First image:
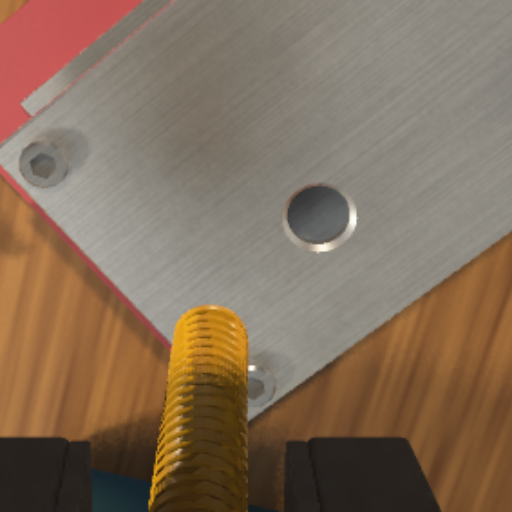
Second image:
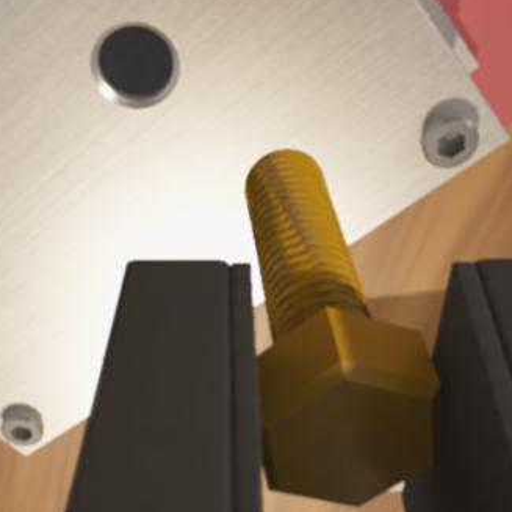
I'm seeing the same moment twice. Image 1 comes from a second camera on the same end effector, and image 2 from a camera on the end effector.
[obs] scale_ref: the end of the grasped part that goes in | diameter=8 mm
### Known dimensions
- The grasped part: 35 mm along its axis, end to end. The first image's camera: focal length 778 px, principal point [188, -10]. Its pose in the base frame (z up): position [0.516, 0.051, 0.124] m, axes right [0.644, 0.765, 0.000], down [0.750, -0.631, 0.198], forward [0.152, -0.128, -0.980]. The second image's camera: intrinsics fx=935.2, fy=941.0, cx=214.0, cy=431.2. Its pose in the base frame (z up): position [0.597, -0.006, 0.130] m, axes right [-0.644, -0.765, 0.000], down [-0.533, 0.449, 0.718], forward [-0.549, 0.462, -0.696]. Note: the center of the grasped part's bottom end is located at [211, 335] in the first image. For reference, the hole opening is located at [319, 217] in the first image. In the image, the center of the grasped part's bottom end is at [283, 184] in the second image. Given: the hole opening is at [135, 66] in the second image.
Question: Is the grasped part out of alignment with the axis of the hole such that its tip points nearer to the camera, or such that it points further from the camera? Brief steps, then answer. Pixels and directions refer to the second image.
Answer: Tip at [283, 184]
30 mm back along its center line: [338, 396]
If it were straight, that would be at [304, 407]
The difference has a component of 10.4 px nearer to the camera
At about 10.13 px/mm, that's 10.4 / 10.13 = 1.0 mm
Its tail end leans asin(1.0 / 30) = 2° that way, so its tip points further from the camera
So: Further
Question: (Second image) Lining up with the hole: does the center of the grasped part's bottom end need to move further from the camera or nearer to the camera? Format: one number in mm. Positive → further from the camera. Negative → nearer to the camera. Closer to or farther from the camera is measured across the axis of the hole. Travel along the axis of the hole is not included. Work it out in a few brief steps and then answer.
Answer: The second image: tip at [283, 184], hole at [135, 66]
The first image: tip at [211, 335], hole at [319, 217]
Let g be the gap along the axis, d the offset away from the second image's camera, and s the offset to the right in the second image
s ≈ 15.5 mm
In the second image it looks 7.9 mm out along the axis: 0.42 g + 0.89 d - 0.15 s = 7.9
In the first image it looks 7.9 mm out along the axis: 0.49 g - 0.82 d - 0.31 s = 7.9
Solving: g = 25.2 mm, d = -0.4 mm
So: 0.4
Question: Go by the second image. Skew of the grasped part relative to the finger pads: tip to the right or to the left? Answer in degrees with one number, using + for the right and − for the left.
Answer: -5
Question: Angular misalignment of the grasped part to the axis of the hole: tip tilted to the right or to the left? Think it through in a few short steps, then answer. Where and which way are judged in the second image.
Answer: Tip at [283, 184]
30 mm back along its center line: [338, 396]
If it were straight, that would be at [304, 407]
The difference has a component of 32.6 px to the right
At about 13.82 px/mm, that's 32.6 / 13.82 = 2.4 mm
Its tail end leans asin(2.4 / 30) = 5° that way, so its tip points to the left
So: Left
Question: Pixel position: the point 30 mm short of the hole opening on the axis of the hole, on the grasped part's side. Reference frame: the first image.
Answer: [369, 364]
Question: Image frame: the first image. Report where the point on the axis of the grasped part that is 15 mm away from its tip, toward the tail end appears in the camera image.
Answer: [202, 449]
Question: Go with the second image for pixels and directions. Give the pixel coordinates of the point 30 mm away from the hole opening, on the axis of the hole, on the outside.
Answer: [115, 214]
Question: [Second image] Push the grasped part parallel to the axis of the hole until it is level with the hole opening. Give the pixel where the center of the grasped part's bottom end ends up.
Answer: [272, 65]
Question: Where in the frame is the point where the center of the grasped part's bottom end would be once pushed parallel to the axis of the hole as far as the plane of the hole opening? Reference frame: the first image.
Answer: [205, 218]
